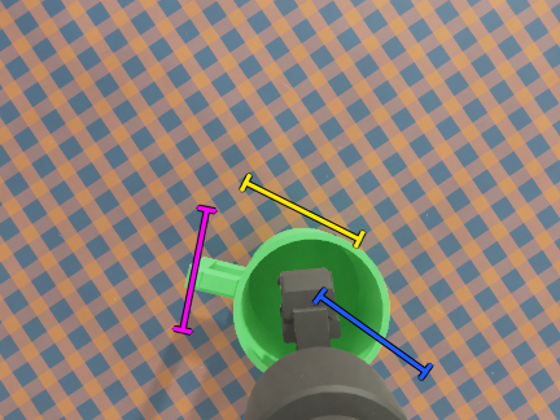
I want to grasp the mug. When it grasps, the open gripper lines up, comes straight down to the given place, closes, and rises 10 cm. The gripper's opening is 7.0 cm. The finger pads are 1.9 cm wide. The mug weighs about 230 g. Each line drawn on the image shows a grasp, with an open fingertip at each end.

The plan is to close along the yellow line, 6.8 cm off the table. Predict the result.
A finger hits the mug on the way in.
